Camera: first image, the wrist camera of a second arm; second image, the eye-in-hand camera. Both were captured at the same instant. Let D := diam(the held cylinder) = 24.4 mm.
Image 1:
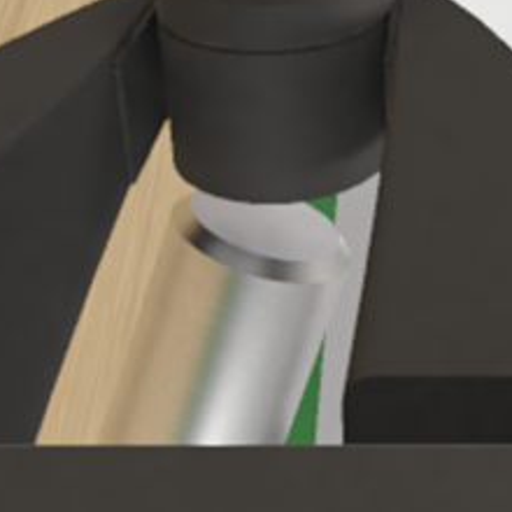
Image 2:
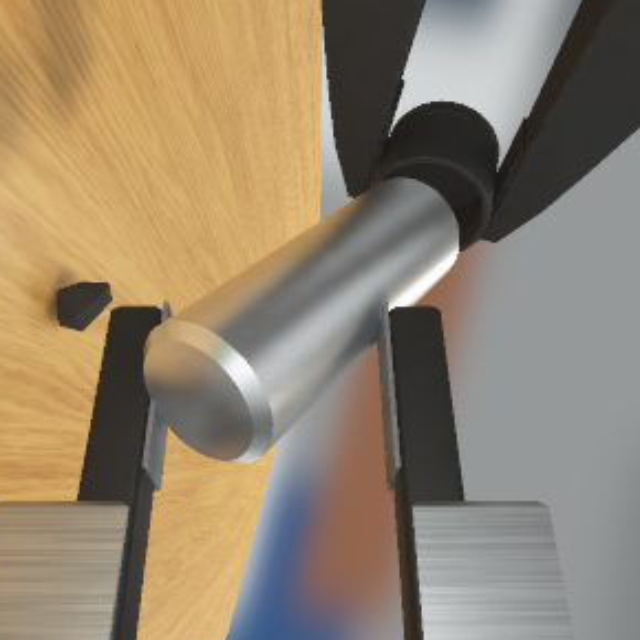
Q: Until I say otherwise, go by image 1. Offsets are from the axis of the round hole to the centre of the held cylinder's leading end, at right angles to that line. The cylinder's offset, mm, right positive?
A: -2.8 mm
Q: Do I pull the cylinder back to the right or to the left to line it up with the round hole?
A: right
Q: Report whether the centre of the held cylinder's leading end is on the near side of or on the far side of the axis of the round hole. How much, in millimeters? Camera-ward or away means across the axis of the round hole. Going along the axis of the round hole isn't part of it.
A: near side, 0.8 mm
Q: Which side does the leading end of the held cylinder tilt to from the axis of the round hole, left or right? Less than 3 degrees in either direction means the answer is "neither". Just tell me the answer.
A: right
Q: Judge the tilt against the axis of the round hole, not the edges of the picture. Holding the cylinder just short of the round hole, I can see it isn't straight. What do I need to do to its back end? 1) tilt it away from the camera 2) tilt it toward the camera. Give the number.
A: 1
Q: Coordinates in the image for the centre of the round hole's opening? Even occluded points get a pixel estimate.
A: [284, 149]
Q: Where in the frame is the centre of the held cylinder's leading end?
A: [267, 220]
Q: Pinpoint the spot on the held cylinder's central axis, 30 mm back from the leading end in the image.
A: [201, 412]
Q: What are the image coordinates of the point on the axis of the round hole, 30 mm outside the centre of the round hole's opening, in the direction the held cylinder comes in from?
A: [294, 339]
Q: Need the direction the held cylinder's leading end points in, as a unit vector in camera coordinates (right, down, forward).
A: [0.34, -0.92, -0.21]
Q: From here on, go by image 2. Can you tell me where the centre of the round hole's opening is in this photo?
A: [426, 211]
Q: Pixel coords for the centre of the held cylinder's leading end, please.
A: [410, 229]
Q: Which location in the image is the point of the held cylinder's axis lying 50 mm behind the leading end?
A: [280, 334]
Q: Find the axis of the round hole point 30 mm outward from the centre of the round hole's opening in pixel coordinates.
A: [403, 299]
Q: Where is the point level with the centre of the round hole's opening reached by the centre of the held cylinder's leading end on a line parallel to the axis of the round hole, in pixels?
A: [417, 203]
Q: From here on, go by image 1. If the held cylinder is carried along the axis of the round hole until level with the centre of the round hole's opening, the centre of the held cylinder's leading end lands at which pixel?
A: [262, 154]
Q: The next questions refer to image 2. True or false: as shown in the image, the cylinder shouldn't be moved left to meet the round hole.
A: True
